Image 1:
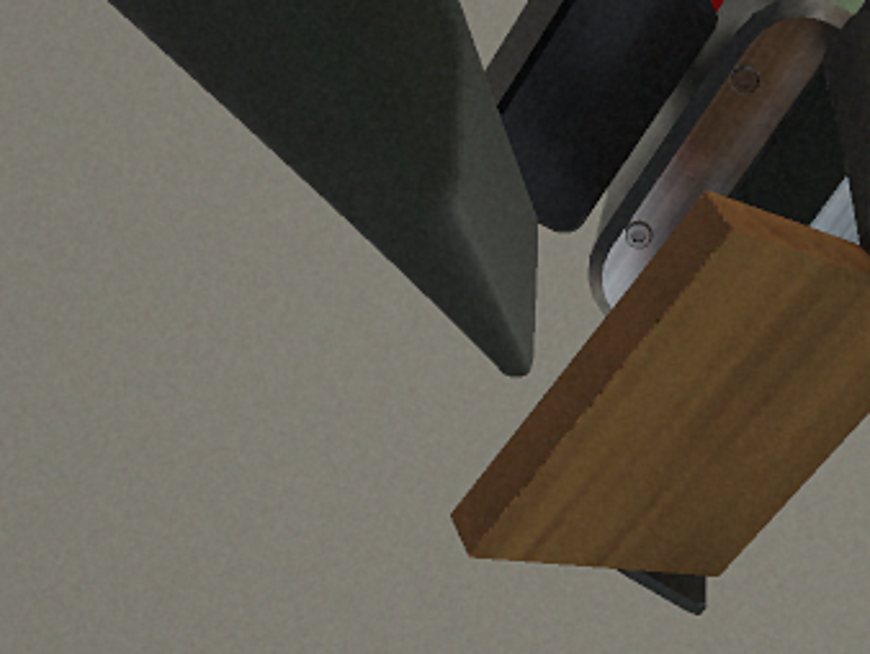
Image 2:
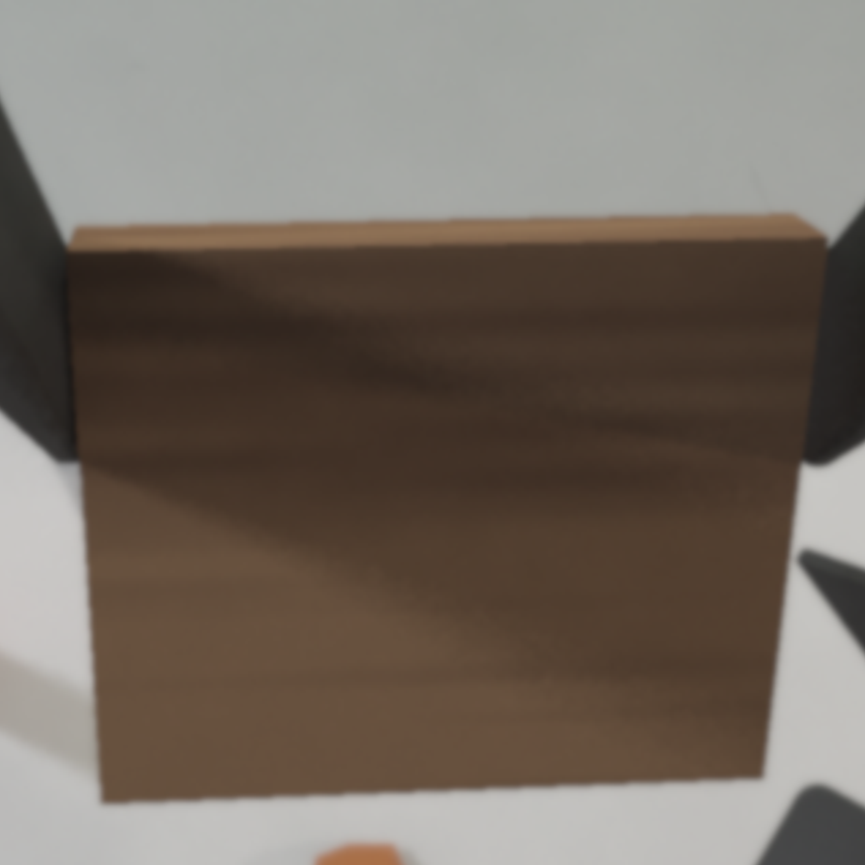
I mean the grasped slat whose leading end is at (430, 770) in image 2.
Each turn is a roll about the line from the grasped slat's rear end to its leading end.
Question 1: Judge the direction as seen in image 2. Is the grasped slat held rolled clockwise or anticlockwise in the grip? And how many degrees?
anticlockwise, 4 degrees
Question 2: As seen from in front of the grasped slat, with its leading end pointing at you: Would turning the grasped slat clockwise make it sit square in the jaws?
no
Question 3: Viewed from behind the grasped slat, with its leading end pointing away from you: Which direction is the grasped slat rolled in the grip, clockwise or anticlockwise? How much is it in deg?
anticlockwise, 4 degrees
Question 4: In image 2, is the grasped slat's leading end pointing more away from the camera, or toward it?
away
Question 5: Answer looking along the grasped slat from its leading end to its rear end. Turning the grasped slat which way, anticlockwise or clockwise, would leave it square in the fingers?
anticlockwise
